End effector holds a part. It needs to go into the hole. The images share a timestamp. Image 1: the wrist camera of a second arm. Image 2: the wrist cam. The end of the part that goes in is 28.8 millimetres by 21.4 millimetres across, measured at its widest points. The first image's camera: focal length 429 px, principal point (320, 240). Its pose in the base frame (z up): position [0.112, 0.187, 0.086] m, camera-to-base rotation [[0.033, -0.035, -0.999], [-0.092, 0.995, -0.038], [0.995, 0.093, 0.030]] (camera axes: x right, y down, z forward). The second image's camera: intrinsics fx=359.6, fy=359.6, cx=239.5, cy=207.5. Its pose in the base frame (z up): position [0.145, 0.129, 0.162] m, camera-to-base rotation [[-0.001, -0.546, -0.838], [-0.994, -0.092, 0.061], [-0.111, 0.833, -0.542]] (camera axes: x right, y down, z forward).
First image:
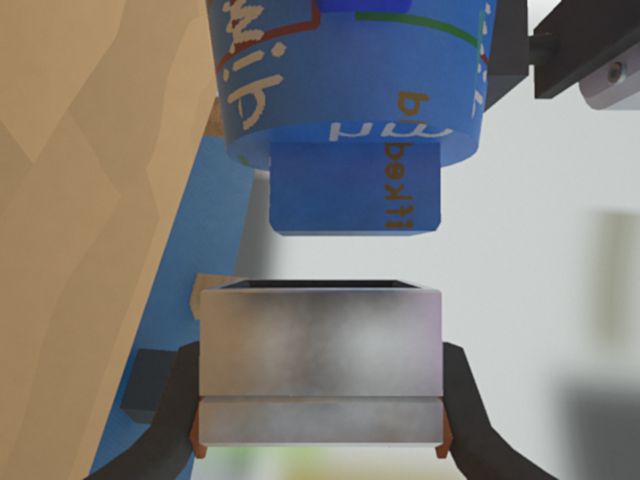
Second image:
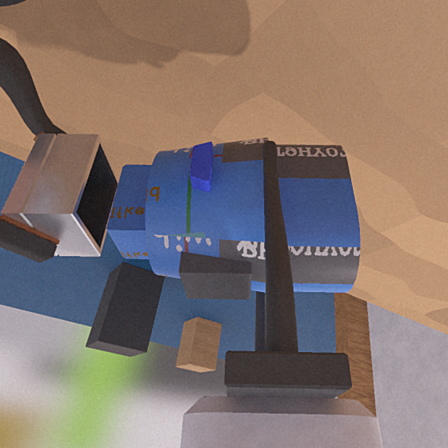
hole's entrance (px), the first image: (321, 283)
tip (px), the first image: (350, 234)
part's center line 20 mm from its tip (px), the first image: (349, 130)
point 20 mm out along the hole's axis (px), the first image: (321, 176)
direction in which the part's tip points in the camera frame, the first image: [0.00, 1.00, -0.04]
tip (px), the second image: (122, 211)
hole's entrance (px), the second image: (100, 196)
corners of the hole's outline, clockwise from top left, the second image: (100, 146), (116, 184), (99, 245), (78, 211)
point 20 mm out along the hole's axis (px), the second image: (152, 196)
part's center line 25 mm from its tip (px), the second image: (188, 212)
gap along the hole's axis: 9.3 mm
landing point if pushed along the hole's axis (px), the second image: (98, 211)
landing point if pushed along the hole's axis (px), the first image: (350, 282)
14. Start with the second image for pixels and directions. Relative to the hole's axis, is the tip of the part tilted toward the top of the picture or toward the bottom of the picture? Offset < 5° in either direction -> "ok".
ok
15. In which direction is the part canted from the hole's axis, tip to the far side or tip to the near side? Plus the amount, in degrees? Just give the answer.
0°
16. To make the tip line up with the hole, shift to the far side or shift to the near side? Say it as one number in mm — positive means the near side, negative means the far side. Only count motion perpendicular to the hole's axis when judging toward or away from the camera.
-1.4
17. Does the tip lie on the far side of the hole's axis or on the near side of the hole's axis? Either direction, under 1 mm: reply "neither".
near side
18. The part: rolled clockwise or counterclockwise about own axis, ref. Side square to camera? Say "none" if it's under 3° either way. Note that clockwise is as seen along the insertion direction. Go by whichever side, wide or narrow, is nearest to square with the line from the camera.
clockwise
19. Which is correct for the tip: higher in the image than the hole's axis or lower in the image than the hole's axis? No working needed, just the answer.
lower
